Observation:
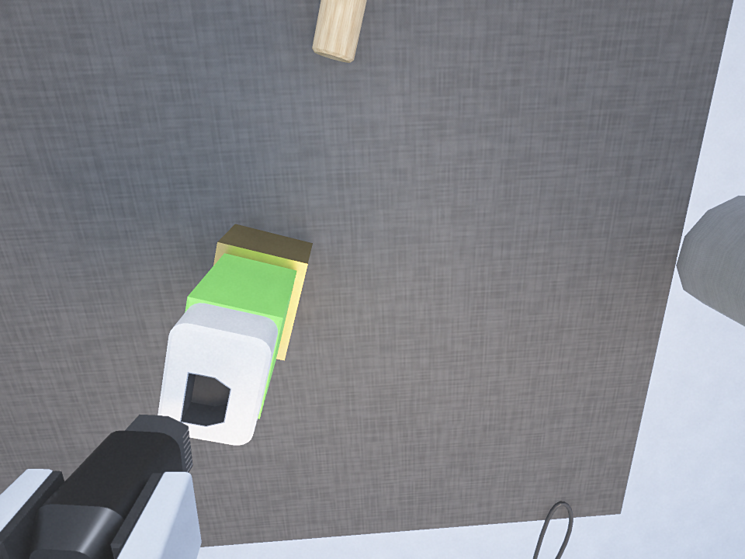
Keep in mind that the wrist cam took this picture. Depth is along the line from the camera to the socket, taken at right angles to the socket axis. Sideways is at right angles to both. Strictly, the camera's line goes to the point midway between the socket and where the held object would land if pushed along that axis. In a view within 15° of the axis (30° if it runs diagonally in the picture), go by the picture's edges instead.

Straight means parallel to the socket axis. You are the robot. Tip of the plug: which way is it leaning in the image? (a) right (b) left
a
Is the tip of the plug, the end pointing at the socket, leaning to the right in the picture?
Yes
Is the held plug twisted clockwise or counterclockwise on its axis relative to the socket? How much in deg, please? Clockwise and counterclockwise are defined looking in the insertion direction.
Counterclockwise, 14°
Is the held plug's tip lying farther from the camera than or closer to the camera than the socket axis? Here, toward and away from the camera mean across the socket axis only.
Closer
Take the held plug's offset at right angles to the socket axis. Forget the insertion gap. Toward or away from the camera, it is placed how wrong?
Too much toward the camera
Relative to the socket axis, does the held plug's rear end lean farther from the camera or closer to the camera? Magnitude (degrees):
0°
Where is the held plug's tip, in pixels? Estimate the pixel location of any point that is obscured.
(167, 444)
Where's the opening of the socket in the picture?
(206, 401)
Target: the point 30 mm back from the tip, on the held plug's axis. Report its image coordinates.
(99, 537)
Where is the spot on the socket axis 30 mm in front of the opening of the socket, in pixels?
(172, 471)
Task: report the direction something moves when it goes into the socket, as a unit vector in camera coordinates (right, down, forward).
[-0.06, -0.35, 0.93]
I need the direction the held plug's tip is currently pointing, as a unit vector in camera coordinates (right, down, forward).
[0.04, -0.30, 0.95]
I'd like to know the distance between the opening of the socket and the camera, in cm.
16.0 cm
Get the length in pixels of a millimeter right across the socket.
3.1
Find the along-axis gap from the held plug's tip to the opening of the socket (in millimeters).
22.8 mm
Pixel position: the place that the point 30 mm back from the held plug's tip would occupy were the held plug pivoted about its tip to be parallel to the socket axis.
(114, 543)
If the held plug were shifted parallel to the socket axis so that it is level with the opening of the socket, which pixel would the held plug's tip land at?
(193, 394)
